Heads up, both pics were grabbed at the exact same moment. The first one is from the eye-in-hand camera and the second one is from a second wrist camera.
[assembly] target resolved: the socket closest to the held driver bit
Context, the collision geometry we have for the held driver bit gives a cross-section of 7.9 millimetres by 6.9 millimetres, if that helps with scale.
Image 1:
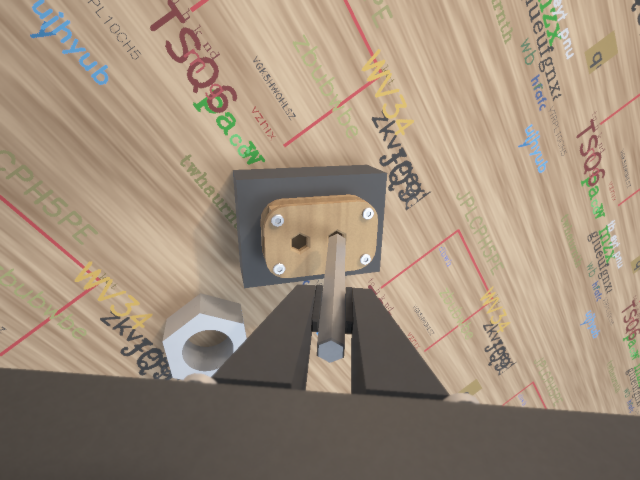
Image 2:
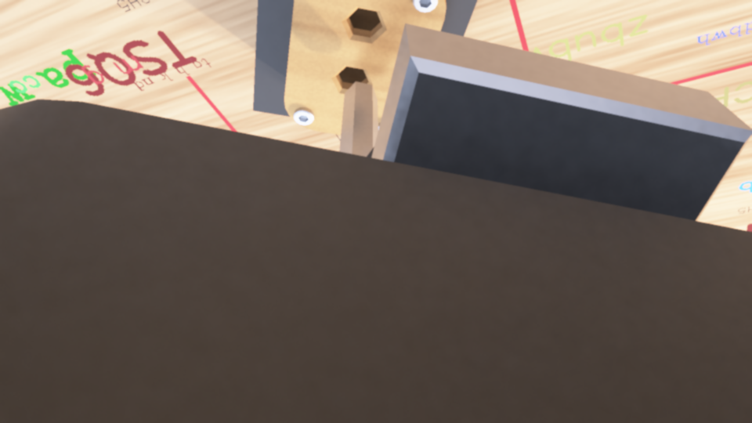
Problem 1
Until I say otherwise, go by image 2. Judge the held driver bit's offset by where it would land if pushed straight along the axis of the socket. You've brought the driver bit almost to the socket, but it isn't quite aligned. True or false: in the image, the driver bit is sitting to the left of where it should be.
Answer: False
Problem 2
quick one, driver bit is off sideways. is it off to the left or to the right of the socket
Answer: to the right
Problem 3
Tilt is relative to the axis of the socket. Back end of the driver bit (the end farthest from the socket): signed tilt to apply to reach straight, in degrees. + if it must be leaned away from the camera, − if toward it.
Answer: 20°
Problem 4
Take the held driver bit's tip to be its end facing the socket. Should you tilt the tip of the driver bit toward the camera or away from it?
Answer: toward
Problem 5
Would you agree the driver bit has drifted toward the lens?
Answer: Yes
